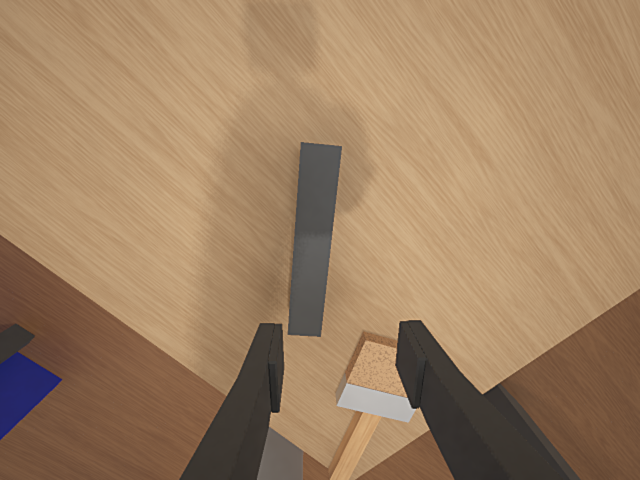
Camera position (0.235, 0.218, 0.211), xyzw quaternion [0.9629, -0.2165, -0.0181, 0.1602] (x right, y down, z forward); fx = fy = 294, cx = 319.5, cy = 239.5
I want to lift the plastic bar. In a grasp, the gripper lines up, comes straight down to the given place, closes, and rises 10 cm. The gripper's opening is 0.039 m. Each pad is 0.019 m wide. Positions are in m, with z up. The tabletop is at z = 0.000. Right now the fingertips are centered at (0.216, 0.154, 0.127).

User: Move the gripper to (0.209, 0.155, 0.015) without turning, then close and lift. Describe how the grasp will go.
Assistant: It's held firmly, and lifts cleanly.

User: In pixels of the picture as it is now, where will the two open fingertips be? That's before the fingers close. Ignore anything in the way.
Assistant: (287, 243) and (342, 242)

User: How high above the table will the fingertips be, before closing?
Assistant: 0.015 m
